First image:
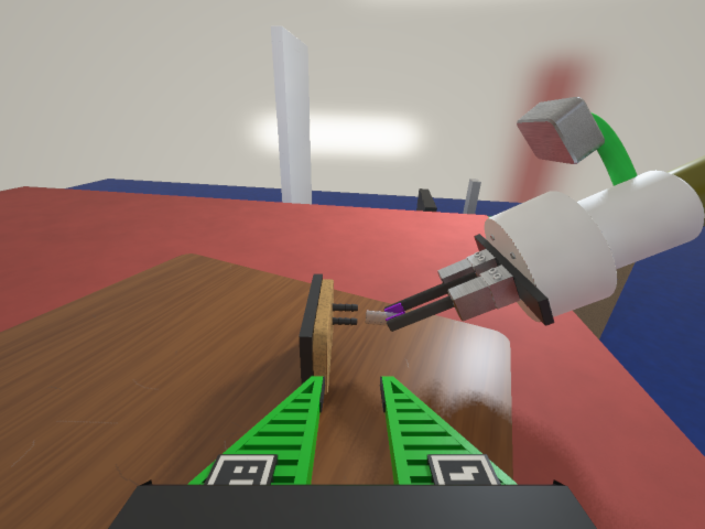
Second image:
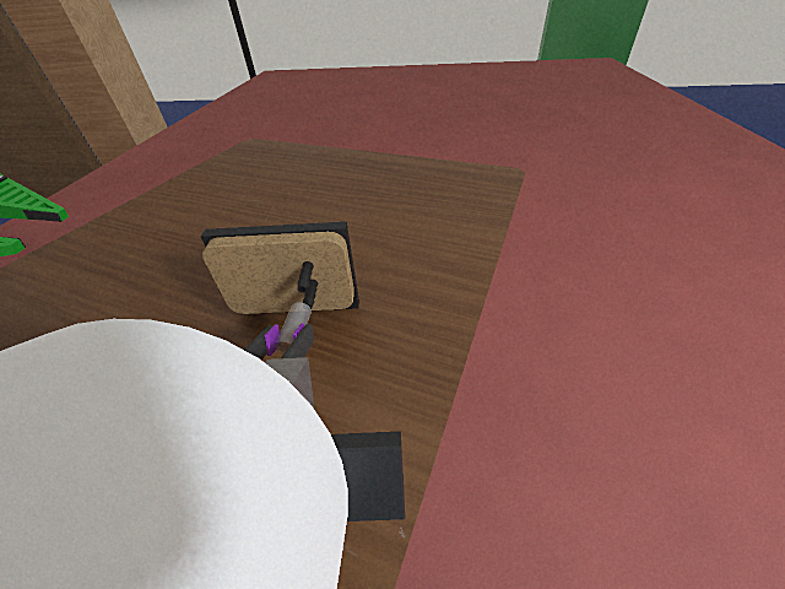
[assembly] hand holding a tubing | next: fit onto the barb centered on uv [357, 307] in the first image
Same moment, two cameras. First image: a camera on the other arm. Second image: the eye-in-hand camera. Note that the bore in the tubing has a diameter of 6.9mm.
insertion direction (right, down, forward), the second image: [-0.02, -0.68, 0.73]
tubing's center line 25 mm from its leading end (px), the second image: (286, 345)

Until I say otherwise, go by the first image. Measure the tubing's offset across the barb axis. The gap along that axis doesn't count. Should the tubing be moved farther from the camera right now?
No
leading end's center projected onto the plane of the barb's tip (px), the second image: (303, 300)

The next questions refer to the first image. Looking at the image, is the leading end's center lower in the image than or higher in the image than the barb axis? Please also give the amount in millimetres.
lower, 7.1 mm

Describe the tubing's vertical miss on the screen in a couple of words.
Too far down
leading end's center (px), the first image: (365, 316)
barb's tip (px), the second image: (302, 289)

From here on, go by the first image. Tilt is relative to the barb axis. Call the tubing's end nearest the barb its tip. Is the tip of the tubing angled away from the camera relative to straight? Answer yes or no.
yes

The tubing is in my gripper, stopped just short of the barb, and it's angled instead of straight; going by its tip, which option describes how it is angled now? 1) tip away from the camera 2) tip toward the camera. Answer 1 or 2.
1
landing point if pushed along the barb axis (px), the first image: (357, 316)
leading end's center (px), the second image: (301, 309)
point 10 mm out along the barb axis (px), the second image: (298, 302)
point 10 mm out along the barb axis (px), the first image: (370, 308)
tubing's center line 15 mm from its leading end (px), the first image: (384, 318)
